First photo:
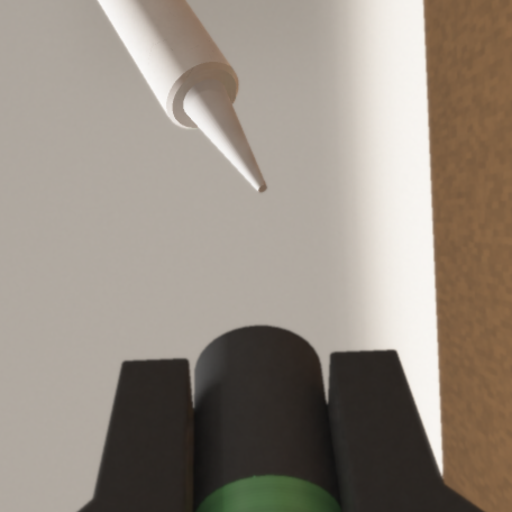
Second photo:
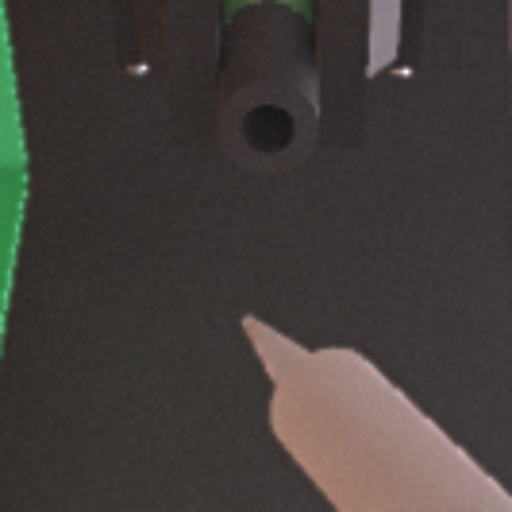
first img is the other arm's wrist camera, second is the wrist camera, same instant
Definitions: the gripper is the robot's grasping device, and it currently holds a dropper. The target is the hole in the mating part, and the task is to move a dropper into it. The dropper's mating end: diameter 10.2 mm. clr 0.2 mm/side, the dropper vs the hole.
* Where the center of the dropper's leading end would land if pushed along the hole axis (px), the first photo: x=279, y=373
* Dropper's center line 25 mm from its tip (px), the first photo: x=213, y=111
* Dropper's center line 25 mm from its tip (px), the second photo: x=308, y=386
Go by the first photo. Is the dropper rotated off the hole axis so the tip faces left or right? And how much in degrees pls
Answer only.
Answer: 22° right
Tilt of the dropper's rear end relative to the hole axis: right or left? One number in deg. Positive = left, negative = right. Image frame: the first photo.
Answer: 22
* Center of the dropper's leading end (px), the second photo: x=248, y=321
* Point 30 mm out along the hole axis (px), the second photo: x=268, y=223
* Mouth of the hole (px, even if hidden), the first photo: x=258, y=375
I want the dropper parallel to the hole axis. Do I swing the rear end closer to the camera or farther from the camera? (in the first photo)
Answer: Farther
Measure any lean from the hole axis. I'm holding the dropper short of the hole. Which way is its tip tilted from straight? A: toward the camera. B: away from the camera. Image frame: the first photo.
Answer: B
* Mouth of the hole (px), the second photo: x=268, y=129
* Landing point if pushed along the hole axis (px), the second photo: x=250, y=128
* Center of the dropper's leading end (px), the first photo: x=262, y=188
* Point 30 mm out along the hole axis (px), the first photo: x=250, y=266
